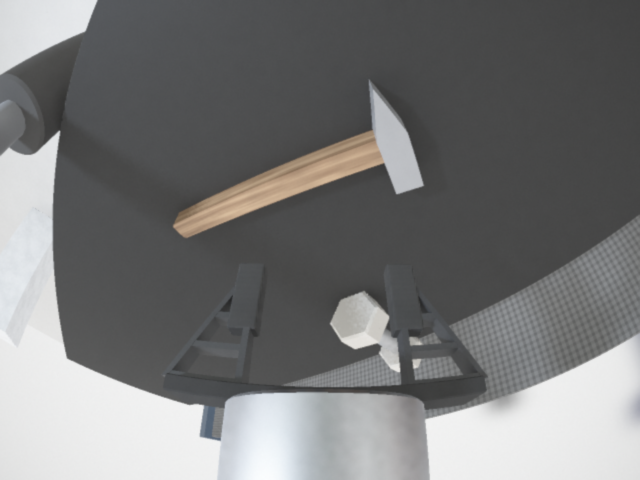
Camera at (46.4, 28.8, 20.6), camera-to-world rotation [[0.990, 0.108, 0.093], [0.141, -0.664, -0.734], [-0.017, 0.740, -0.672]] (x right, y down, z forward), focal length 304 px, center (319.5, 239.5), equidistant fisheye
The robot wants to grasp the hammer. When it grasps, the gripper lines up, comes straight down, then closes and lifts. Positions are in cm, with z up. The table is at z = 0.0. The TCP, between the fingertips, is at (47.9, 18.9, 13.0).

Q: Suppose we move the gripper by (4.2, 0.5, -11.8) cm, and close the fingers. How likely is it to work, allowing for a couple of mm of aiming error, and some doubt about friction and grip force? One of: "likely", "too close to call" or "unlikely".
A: likely

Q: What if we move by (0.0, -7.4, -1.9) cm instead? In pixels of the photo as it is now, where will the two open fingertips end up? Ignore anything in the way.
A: (270, 312) and (346, 313)

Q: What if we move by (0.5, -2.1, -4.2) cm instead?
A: (285, 232) and (373, 233)

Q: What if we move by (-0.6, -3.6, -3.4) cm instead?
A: (263, 257) and (348, 258)

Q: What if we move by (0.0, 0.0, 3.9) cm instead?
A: (255, 356) and (395, 358)
